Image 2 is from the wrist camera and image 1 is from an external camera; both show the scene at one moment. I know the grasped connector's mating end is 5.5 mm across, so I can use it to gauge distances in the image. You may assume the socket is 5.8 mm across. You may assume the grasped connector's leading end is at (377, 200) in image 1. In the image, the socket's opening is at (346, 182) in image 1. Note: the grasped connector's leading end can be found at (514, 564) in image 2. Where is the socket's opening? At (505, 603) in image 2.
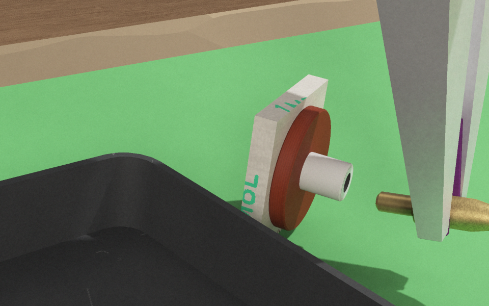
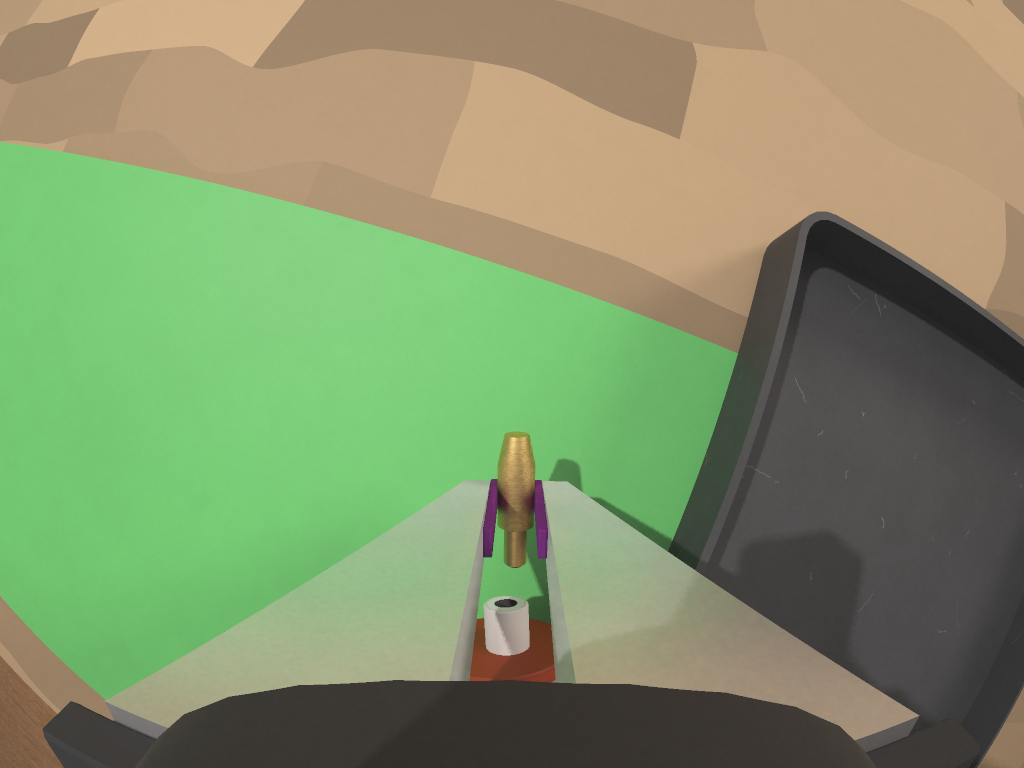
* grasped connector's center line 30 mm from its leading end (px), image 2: (516, 447)
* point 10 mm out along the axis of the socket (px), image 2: (504, 566)
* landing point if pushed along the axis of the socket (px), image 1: (343, 190)
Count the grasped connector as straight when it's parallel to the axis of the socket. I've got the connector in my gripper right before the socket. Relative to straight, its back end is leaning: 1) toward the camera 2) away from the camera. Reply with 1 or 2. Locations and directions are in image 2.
1
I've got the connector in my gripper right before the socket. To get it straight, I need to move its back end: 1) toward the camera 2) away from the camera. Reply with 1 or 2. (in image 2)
2
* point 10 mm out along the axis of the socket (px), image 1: (381, 193)
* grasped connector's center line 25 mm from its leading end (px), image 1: (469, 214)
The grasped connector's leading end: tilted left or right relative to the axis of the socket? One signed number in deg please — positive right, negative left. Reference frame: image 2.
-3
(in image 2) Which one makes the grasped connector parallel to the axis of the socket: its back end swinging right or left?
left
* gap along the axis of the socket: 10 mm
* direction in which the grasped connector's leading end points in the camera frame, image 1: [-0.89, -0.12, 0.44]
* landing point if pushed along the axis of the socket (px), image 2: (516, 601)
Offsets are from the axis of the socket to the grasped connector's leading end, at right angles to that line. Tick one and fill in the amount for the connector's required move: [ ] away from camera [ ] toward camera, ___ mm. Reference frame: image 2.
Toward camera, 1 mm
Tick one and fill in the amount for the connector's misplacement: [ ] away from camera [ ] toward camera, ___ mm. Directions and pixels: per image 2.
Away from camera, 1 mm
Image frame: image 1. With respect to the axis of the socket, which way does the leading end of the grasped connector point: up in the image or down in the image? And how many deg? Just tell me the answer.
down, 8 degrees
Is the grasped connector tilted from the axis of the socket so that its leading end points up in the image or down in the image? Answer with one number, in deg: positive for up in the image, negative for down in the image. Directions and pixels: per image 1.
-8
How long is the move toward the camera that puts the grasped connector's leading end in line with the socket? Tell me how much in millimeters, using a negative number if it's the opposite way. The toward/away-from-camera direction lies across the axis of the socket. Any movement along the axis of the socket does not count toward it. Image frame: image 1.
-2
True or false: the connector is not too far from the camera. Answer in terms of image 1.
True
